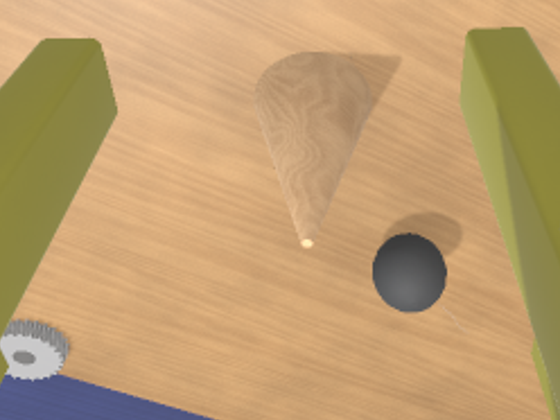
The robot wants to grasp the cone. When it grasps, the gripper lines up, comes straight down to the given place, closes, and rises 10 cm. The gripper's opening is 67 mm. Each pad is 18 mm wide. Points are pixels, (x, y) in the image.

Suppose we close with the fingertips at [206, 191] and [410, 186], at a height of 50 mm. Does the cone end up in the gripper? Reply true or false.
true
